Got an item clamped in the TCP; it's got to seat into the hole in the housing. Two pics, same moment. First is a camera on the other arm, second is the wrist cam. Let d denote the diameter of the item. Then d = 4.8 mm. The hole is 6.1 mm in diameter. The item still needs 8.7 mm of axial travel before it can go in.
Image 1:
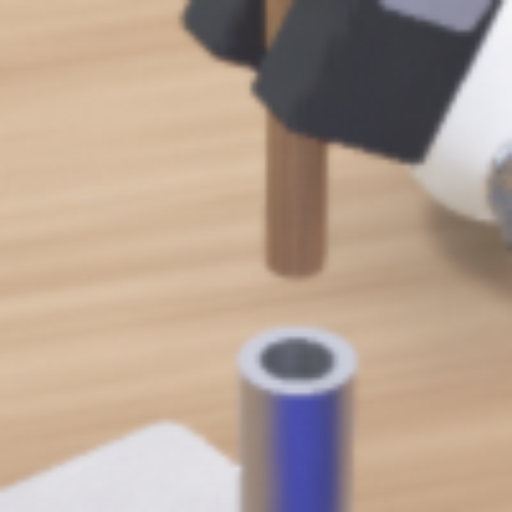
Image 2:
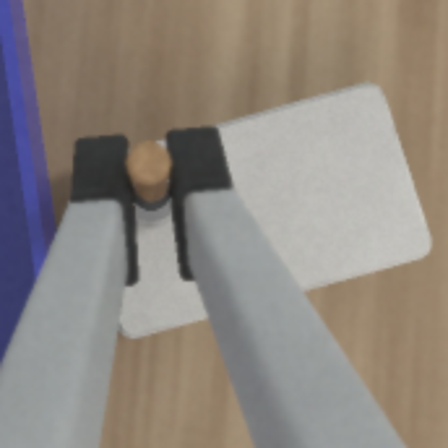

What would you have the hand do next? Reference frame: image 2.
It's lined up and straight, so slide it straight in.
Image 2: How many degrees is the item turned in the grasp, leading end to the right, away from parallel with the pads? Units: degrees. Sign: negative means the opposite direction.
0
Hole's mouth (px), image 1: (297, 360)
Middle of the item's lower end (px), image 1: (295, 266)
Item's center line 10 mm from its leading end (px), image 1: (297, 155)
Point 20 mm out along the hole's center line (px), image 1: (301, 140)
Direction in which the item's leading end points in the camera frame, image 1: [0.00, 0.85, 0.52]
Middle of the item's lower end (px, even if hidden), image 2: (151, 185)
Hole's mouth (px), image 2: (150, 190)
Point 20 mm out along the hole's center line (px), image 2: (150, 181)
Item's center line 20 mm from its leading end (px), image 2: (150, 175)
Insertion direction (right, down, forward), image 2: [0.07, 0.14, 0.99]
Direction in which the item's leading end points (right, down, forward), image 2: [0.07, 0.14, 0.99]
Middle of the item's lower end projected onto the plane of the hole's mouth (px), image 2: (151, 188)
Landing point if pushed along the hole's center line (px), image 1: (293, 360)
